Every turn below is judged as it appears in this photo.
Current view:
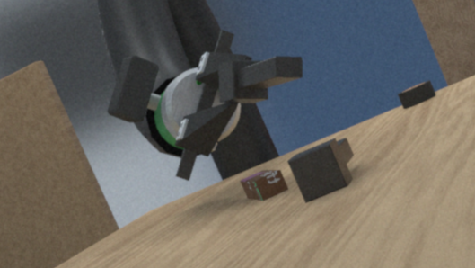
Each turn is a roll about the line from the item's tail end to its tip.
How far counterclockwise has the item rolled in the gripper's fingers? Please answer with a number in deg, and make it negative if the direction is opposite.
20
